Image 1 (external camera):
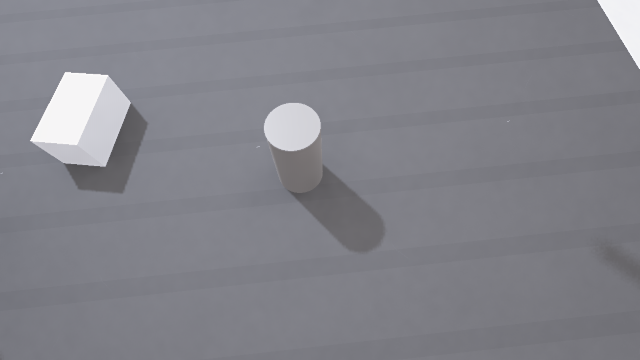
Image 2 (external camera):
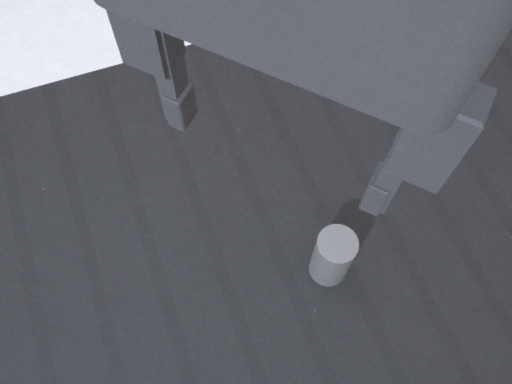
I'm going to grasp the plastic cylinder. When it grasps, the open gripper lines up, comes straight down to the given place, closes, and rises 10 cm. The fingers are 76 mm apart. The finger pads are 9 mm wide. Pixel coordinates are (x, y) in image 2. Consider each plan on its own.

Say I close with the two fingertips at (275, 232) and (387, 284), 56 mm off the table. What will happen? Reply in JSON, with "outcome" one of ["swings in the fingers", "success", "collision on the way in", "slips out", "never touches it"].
{"outcome": "never touches it"}

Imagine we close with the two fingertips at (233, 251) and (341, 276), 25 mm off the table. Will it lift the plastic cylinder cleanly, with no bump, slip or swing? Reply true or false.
false

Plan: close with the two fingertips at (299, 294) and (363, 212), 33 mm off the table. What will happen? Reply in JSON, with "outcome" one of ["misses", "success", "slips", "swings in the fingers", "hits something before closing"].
{"outcome": "success"}

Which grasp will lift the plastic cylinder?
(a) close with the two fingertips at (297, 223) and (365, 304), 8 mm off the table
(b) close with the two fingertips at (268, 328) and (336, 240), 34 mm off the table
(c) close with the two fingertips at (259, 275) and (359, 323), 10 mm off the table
(a)

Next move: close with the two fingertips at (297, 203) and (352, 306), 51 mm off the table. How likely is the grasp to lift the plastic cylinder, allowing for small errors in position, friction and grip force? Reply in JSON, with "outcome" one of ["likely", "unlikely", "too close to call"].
{"outcome": "unlikely"}

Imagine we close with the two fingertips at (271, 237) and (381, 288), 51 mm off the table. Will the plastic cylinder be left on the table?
Yes.
